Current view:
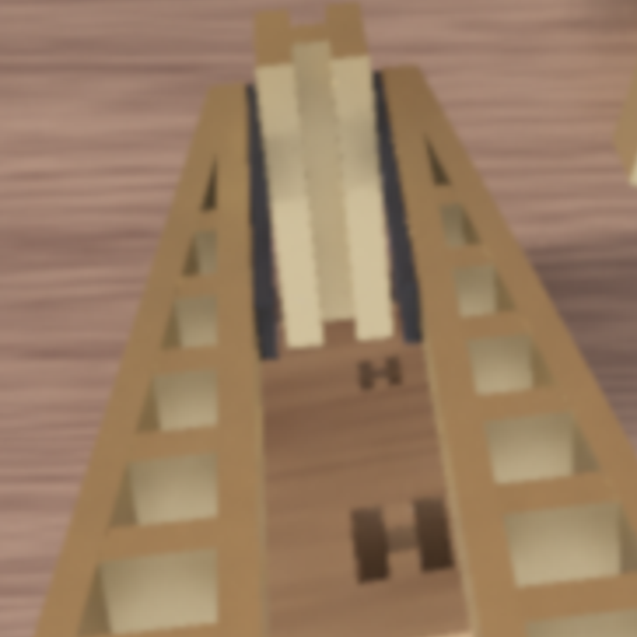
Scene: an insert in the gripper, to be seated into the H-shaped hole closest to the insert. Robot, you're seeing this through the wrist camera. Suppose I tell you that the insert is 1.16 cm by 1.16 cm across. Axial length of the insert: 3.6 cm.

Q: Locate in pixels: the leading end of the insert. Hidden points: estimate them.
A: [337, 307]

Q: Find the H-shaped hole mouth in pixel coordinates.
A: [401, 538]

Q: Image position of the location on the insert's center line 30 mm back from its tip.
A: [314, 85]

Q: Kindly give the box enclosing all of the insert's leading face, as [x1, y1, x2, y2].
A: [285, 270, 391, 347]

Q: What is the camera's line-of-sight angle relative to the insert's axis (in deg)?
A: 51°

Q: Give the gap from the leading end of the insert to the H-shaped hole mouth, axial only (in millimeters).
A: 35 mm

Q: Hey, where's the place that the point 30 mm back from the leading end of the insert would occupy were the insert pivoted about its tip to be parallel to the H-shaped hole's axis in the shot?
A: [295, 84]

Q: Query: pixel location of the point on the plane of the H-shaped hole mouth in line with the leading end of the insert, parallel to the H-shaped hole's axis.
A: [379, 532]

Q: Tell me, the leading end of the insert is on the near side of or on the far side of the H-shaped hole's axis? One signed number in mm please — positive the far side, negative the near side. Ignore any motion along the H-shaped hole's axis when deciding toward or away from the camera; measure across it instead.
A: 2

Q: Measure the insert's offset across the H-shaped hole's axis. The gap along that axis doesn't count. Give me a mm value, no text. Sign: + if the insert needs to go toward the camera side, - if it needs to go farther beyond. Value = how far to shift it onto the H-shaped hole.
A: 2

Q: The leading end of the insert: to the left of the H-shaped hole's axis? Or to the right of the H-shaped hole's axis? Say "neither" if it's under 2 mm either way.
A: Left

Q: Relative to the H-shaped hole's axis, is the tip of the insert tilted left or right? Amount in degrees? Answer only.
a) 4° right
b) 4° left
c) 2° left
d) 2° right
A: b

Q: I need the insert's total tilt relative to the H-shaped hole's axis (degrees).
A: 4°
